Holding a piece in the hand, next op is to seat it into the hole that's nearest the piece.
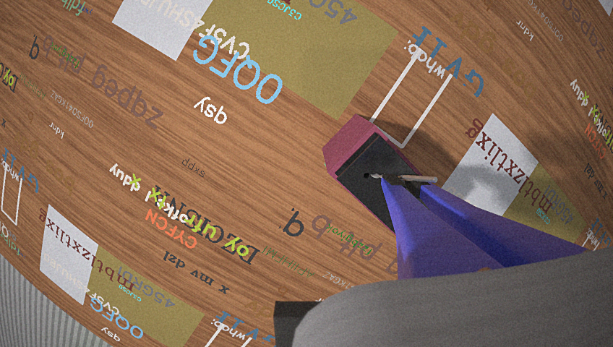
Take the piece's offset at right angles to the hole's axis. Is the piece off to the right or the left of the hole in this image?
The right

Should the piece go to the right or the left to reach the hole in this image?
The left

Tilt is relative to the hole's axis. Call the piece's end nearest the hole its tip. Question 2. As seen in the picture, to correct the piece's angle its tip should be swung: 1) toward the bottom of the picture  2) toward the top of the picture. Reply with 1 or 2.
2

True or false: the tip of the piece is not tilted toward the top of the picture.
True

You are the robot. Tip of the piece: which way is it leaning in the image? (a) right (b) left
b
